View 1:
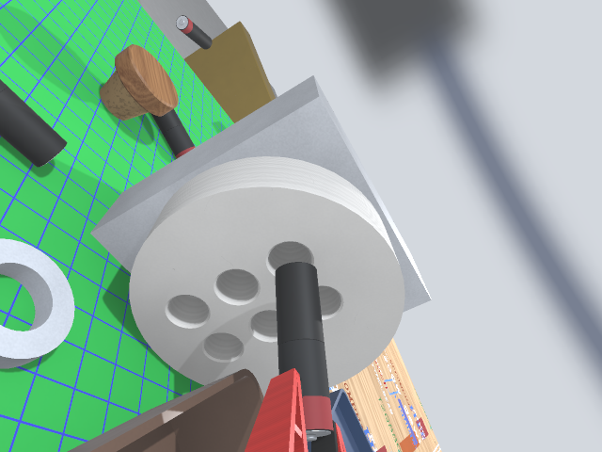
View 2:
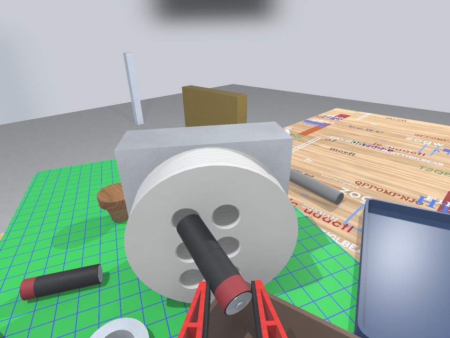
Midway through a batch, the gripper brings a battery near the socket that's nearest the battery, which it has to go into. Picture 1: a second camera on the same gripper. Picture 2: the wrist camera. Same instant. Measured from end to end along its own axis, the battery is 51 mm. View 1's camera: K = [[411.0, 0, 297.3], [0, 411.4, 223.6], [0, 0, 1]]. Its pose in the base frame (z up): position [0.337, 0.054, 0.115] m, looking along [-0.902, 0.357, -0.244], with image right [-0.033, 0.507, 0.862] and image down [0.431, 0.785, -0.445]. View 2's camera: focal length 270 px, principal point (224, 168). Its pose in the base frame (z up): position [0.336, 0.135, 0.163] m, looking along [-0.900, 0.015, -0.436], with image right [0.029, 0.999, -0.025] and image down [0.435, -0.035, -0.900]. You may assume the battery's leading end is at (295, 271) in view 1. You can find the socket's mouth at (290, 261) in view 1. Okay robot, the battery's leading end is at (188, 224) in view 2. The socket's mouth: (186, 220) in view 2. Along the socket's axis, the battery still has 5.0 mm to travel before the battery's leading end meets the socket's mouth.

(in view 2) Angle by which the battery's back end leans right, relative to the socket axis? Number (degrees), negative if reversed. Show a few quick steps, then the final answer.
Tip at (188, 224)
50 mm back along its center line: (239, 303)
If it were straight, that would be at (189, 306)
The difference has a component of 51.6 px right
At about 2.54 px/mm, that's 51.6 / 2.54 = 20.3 mm
Its back end leans asin(20.3 / 50) = 24° that way, so its tip points left
Final answer: 24
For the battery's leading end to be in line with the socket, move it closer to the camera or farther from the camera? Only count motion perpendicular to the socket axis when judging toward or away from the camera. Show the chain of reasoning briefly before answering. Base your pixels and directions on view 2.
View 2: tip at (188, 224), socket at (186, 220)
View 1: tip at (295, 271), socket at (290, 261)
Let g be the gap along the axis, d the offset away from view 2's camera, and s the offset to the right in view 2
s ≈ 1.3 mm
In view 2 it looks 1.7 mm out along the axis: 0.59 g + 0.81 d - 0.01 s = 1.7
In view 1 it looks 2.0 mm across the axis (right is positive): -0.9 d + 0.44 s = 2.0
Solving: g = 5.1 mm, d = -1.6 mm
Final answer: farther
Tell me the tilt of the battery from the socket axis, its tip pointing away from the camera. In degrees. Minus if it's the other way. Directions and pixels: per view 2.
-9
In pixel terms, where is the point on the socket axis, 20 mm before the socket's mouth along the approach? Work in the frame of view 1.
(290, 299)
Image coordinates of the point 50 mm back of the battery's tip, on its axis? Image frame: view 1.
(307, 435)
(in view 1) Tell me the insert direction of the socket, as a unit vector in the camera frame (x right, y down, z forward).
[-0.02, -0.51, 0.86]
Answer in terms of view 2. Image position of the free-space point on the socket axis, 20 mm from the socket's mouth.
(186, 245)
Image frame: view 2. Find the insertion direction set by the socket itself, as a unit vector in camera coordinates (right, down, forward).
[-0.13, -0.43, 0.89]
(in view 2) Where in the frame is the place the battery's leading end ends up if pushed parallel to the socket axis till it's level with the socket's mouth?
(188, 218)
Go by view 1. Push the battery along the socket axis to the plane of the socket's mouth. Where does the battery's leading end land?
(295, 262)
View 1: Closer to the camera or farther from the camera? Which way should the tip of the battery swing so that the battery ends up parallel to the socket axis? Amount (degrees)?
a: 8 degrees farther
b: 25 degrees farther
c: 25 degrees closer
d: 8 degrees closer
b
